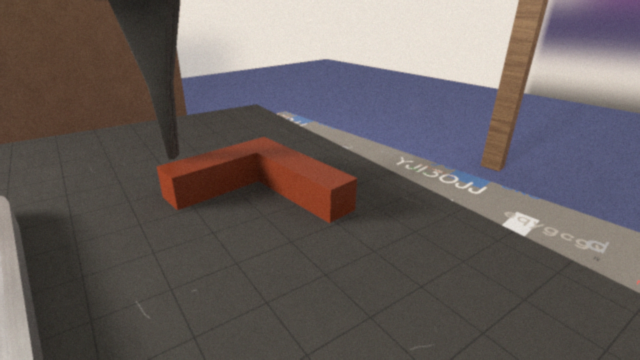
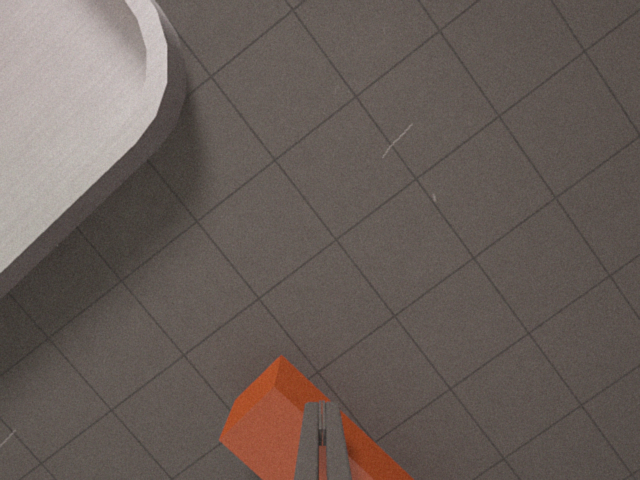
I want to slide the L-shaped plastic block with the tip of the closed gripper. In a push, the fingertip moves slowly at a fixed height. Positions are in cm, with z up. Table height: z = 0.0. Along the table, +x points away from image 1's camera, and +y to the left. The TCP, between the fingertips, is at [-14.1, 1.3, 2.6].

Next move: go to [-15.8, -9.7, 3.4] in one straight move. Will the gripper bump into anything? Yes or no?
No
